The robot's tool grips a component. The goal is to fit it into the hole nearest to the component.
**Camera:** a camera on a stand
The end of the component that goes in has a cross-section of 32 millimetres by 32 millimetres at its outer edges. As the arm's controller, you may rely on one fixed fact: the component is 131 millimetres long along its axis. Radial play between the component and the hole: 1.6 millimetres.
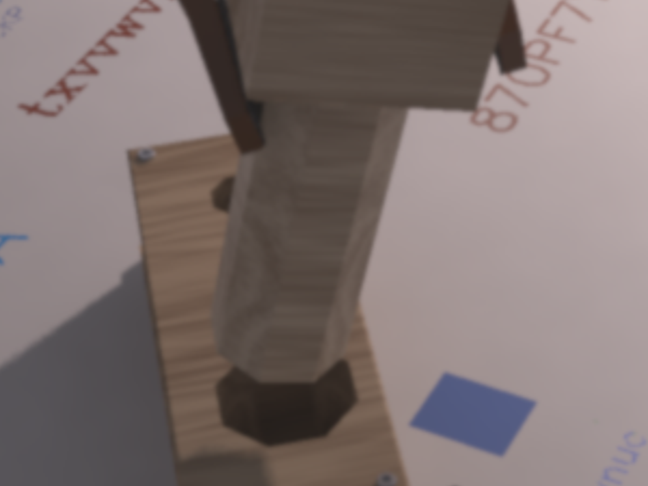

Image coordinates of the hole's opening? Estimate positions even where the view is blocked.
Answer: [286, 393]
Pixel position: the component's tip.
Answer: [277, 334]
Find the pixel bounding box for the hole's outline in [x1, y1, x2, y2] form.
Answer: [215, 343, 357, 445]
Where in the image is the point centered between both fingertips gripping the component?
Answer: [378, 93]
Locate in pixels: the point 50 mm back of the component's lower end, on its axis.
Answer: [311, 182]
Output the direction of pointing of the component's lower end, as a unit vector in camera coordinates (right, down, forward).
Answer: [-0.24, 0.65, 0.72]
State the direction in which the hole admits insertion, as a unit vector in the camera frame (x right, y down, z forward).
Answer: [0.02, 0.67, 0.74]
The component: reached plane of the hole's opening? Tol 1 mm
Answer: No
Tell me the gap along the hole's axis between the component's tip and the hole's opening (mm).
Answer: 21.4 mm
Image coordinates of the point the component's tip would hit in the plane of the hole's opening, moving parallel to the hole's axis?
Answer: [286, 394]
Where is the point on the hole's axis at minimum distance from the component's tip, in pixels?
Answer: [277, 333]
